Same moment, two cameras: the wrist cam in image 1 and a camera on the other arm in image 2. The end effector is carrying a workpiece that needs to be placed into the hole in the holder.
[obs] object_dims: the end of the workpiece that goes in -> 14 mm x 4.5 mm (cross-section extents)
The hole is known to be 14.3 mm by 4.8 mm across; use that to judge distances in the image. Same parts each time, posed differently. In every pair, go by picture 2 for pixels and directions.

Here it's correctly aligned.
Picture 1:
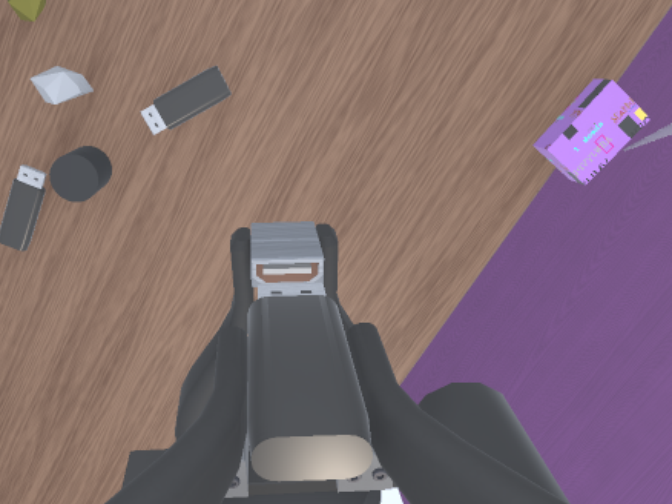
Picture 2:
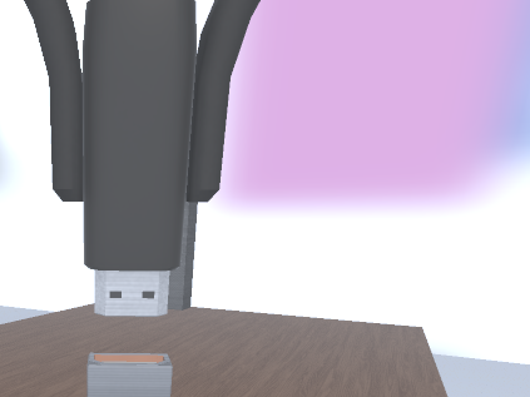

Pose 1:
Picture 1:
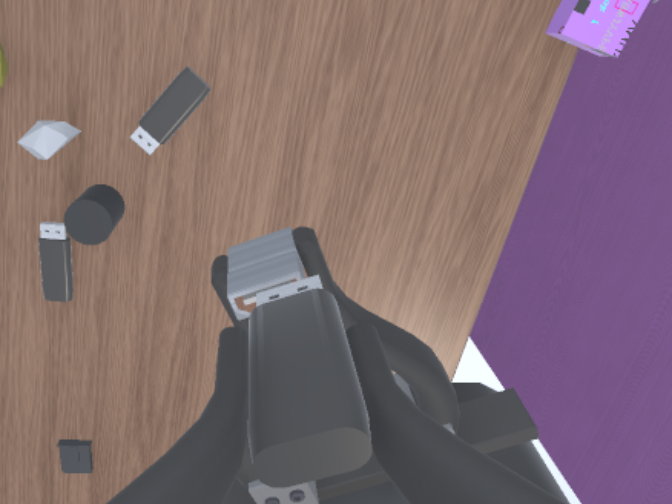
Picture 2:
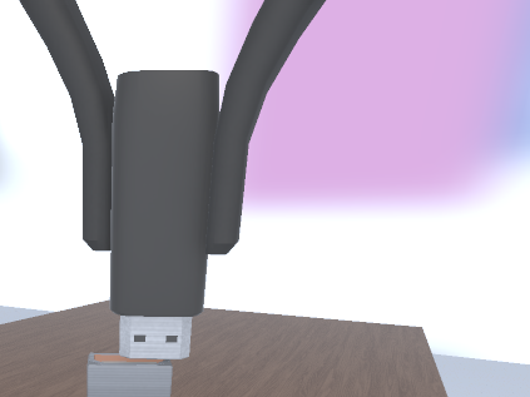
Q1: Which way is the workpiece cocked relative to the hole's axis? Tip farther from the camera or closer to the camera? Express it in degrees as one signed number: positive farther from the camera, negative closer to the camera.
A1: -3.5
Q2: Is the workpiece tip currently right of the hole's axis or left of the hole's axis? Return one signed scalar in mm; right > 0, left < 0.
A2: 4.9
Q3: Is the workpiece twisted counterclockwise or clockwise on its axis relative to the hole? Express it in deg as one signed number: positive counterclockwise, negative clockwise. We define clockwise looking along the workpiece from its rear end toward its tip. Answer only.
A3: -1.4
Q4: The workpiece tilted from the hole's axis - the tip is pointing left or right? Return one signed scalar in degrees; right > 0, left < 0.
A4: 0.2
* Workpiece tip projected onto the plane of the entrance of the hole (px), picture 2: [153, 359]

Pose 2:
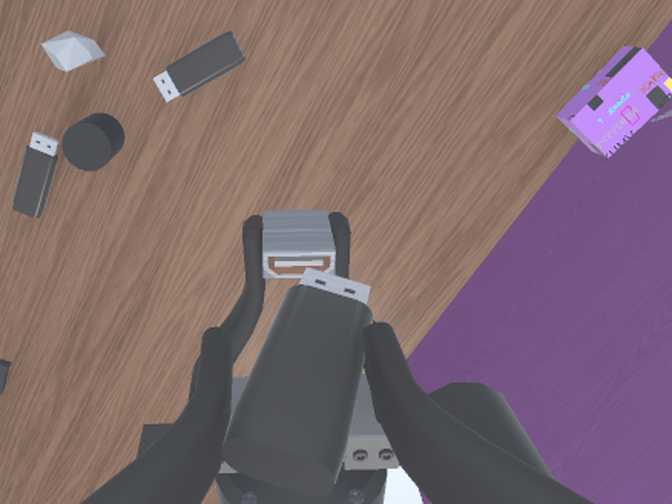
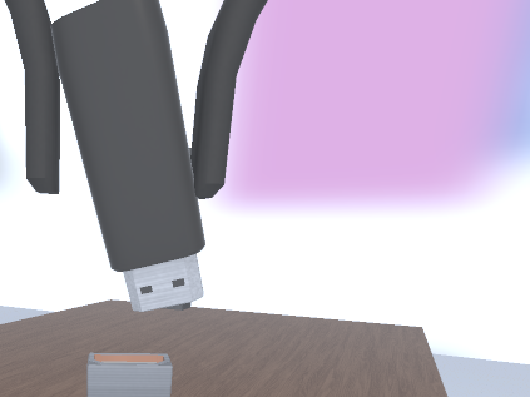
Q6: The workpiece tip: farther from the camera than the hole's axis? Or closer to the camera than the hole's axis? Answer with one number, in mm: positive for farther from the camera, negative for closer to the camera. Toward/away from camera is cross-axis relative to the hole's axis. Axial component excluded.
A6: 2.3
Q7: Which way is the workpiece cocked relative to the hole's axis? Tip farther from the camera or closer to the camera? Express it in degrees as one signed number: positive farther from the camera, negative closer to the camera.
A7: 3.3
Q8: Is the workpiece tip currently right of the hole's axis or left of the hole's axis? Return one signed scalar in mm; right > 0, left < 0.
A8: 7.1
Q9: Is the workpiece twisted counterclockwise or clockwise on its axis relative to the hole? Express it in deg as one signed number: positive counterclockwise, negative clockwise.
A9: -10.9
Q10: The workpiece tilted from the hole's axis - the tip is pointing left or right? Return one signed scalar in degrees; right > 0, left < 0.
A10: 15.6
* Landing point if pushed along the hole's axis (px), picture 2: [164, 356]
